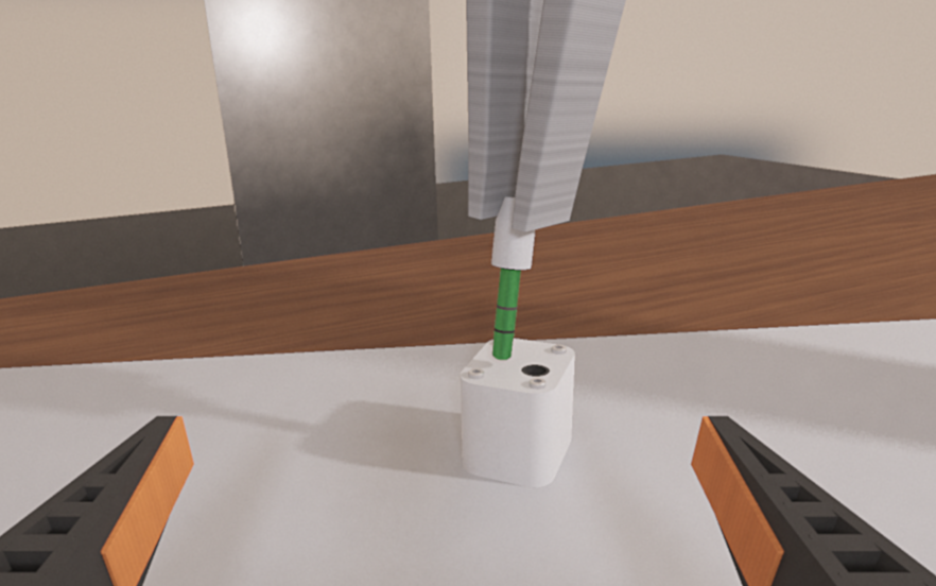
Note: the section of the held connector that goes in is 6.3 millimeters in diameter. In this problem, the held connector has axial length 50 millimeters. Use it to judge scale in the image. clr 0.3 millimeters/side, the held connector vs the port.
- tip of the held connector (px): (501, 358)
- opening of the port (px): (535, 370)
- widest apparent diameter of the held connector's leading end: 14 px
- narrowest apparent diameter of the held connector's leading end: 4 px
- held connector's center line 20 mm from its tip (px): (507, 297)
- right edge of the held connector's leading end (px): (508, 359)
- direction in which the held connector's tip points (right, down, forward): [-0.08, 0.97, 0.23]
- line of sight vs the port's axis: 64°
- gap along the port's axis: 3.0 mm
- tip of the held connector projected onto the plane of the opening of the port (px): (501, 366)
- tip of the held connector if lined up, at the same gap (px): (535, 361)
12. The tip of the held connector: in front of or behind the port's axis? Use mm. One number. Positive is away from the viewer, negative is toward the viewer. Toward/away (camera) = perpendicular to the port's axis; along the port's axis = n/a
2.2
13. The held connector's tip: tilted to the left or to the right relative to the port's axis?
left
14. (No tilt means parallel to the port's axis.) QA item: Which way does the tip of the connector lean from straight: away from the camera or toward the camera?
The tip leans 8° toward the camera.
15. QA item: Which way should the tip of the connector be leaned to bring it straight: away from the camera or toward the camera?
The tip should be leaned 8° away from the camera.
